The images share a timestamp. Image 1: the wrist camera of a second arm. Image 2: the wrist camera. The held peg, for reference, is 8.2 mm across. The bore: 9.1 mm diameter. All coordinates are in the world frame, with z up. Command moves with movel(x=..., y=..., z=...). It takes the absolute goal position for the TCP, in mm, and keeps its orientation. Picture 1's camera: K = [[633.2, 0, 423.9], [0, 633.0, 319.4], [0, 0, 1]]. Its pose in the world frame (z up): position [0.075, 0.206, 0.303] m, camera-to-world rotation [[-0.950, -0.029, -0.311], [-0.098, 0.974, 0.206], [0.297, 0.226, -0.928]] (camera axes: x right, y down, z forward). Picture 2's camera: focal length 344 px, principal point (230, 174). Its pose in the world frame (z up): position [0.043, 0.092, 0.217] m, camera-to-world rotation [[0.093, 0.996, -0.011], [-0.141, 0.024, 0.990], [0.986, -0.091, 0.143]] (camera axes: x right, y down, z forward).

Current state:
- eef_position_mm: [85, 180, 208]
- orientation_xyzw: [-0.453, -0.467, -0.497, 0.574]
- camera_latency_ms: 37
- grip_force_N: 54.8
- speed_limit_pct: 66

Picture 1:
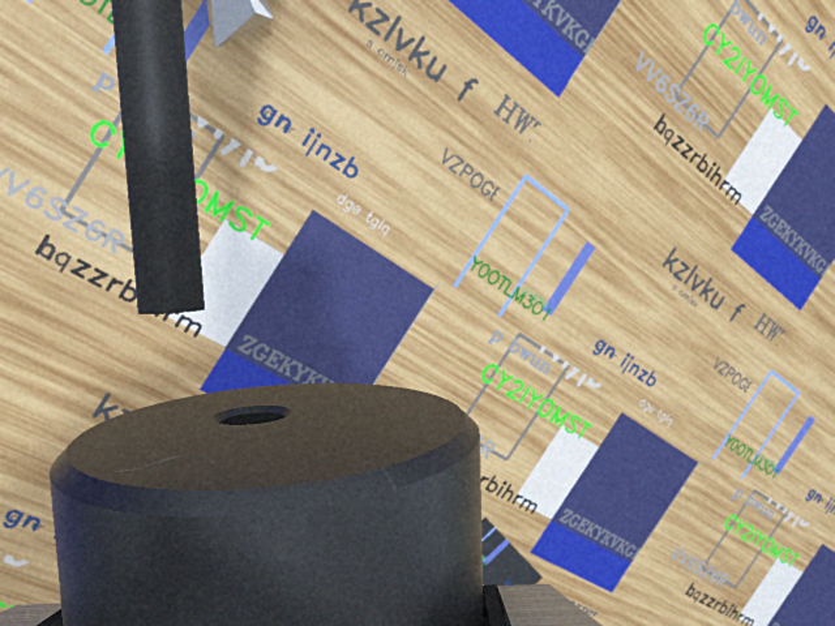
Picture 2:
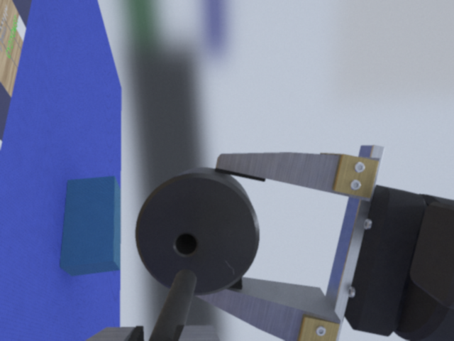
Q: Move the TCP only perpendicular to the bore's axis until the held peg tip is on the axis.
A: movel(x=76, y=179, z=207)

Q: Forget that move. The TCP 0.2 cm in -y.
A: movel(x=85, y=178, z=208)
